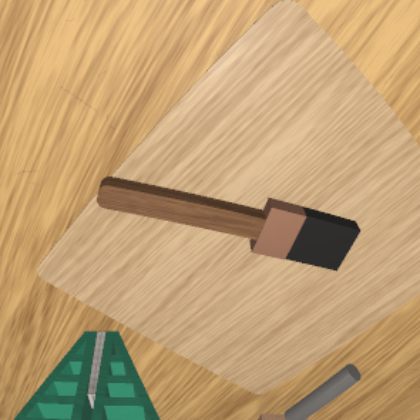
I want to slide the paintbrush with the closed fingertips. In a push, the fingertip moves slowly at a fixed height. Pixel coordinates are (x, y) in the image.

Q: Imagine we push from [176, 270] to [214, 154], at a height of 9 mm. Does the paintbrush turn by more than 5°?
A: Yes.
